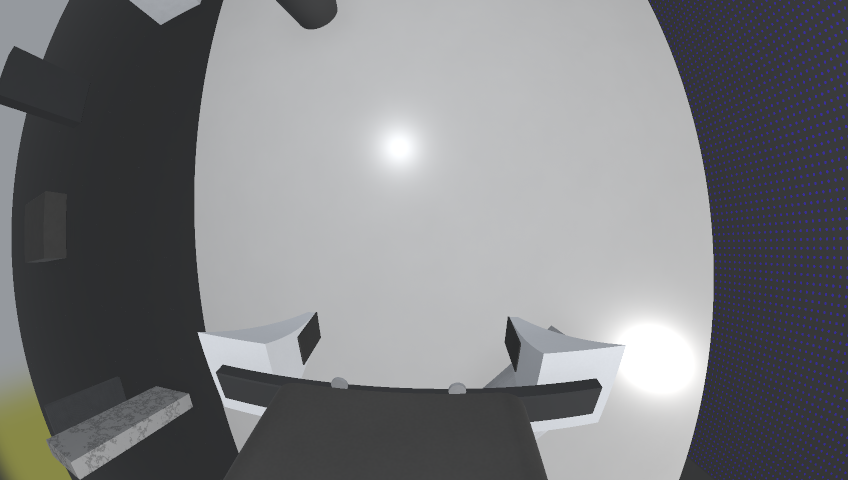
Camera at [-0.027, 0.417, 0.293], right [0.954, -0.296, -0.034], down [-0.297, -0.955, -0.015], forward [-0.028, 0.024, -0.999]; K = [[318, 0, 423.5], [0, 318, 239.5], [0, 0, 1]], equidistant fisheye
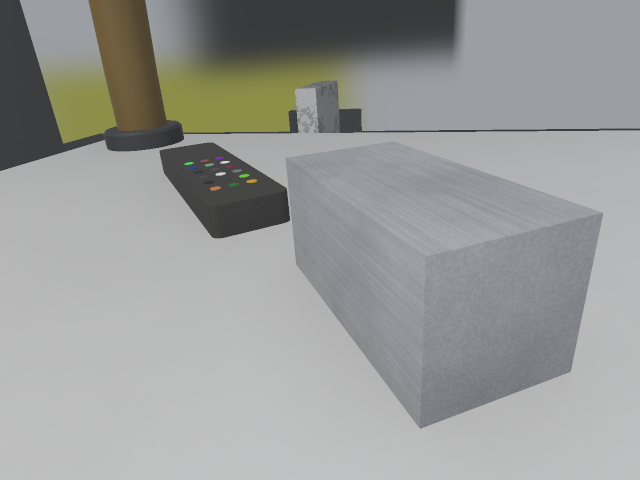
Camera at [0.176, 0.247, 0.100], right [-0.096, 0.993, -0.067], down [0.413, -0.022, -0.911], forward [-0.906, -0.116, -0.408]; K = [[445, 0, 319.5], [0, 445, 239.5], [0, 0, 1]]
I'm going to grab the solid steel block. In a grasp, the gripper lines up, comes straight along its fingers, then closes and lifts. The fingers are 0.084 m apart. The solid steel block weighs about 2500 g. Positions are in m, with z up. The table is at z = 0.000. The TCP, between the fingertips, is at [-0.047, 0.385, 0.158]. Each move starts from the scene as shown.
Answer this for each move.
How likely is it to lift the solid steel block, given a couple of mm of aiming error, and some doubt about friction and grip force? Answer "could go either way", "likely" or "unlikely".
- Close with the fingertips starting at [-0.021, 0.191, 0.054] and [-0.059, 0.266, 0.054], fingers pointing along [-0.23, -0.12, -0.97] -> unlikely
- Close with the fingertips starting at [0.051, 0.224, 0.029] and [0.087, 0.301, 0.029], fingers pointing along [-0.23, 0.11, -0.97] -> unlikely
